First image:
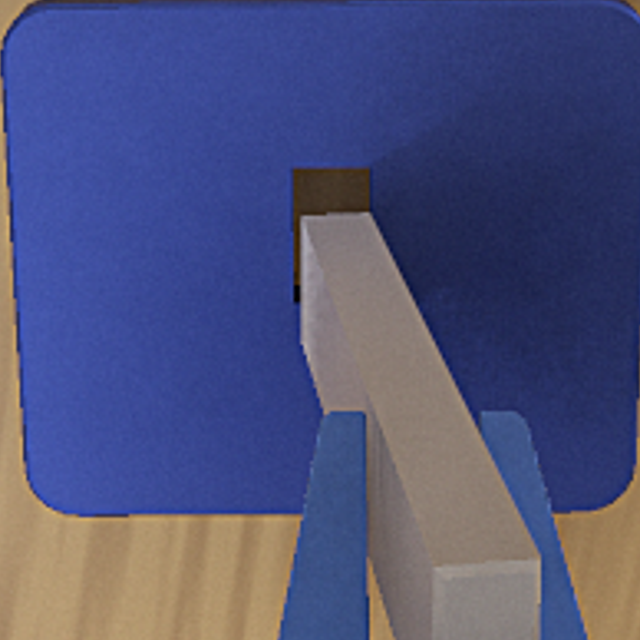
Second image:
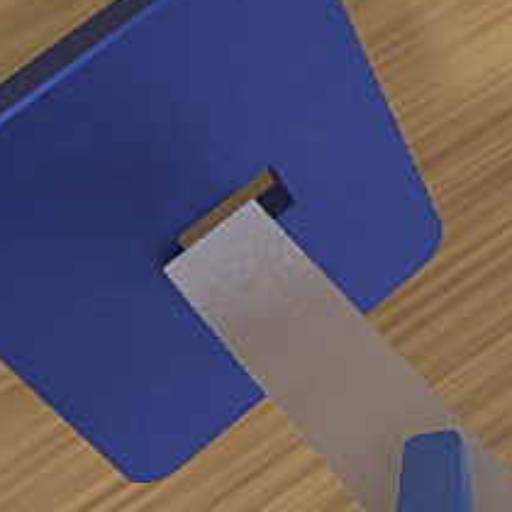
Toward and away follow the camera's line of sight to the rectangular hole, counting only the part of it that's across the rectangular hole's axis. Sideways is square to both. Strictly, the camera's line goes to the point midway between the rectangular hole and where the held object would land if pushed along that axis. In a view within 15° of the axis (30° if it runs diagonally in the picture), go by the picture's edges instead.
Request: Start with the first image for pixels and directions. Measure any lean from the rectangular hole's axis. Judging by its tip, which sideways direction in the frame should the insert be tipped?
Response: Right

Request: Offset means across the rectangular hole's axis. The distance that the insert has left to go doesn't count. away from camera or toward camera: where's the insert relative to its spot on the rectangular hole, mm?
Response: away from camera, 3.0 mm
